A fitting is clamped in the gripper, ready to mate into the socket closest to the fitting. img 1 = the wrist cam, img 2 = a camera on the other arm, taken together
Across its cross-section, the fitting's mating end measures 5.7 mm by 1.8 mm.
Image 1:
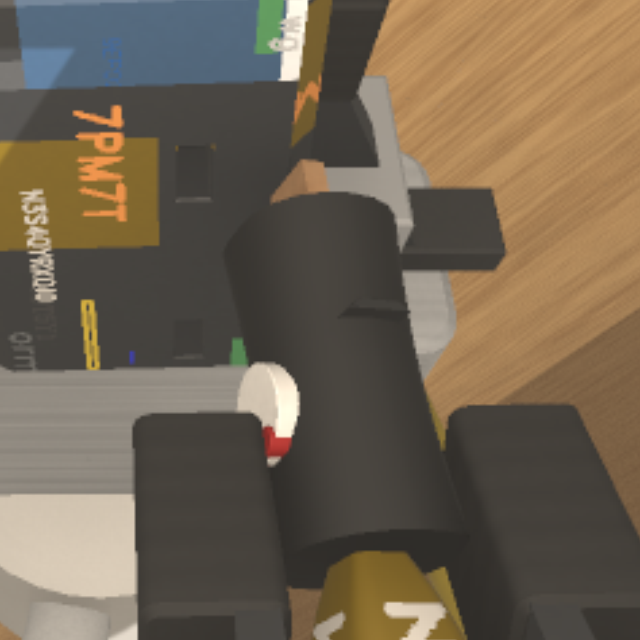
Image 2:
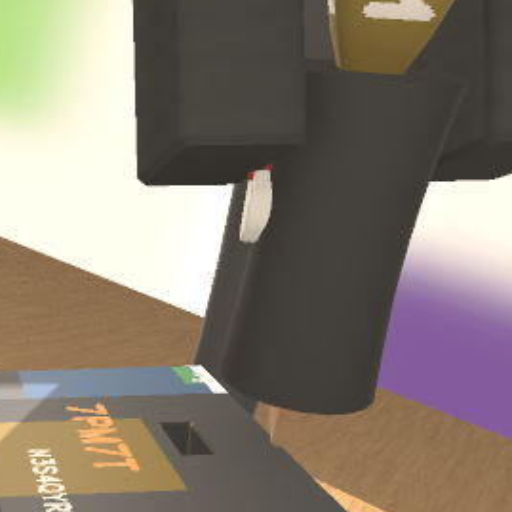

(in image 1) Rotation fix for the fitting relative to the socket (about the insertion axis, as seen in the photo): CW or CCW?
CCW

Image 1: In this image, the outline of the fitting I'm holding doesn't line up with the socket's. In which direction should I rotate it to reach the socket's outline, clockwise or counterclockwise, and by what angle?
Counterclockwise, 19°.

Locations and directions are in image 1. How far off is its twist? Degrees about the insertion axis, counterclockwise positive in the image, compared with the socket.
-19

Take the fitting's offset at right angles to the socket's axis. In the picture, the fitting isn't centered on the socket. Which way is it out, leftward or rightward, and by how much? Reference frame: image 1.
Rightward, 7.7 mm

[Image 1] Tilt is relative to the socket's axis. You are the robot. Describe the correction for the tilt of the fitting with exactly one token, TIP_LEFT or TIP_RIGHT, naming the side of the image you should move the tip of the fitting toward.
TIP_RIGHT

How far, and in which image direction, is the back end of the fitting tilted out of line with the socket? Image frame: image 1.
2° to the right

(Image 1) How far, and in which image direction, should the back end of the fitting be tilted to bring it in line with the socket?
2° to the left

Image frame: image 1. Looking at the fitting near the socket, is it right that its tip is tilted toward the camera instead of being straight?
Yes

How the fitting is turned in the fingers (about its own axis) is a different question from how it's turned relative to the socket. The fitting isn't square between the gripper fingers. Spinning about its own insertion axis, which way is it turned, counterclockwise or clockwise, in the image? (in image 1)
clockwise

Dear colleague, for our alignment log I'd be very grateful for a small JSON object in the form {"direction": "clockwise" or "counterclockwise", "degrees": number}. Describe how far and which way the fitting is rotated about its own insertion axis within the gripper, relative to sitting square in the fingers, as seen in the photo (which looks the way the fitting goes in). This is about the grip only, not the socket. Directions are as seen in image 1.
{"direction": "clockwise", "degrees": 19}

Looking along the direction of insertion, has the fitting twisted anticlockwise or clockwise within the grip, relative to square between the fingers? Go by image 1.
clockwise

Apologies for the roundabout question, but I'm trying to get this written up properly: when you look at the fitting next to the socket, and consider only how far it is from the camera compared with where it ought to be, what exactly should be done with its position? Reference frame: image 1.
Move it closer to the camera

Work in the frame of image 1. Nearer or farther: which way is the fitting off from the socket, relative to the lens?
Farther
